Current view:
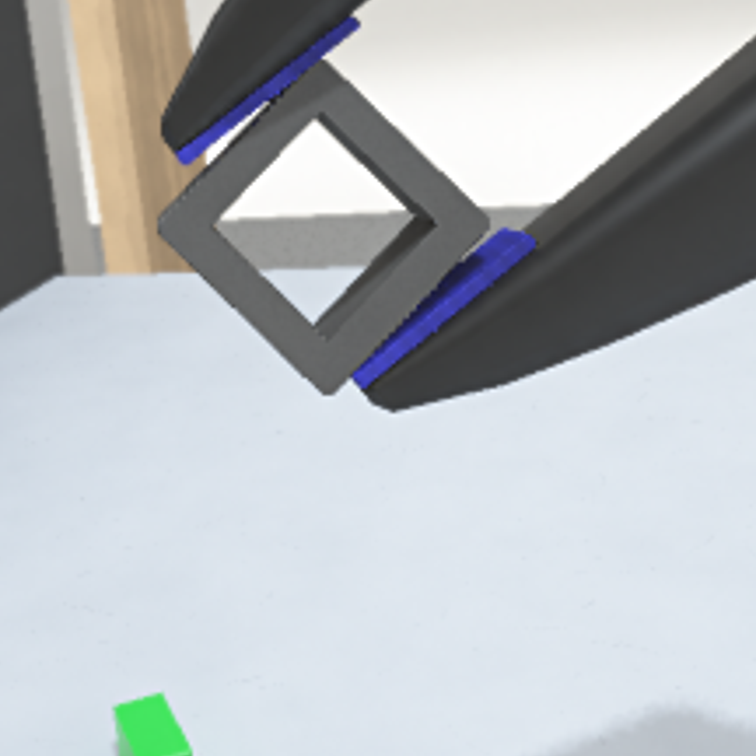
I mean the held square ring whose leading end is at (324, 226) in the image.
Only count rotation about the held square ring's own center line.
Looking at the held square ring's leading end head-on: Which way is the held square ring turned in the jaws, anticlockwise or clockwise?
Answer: Anticlockwise
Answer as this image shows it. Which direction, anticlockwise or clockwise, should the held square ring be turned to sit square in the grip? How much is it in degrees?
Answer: Clockwise, 7 degrees
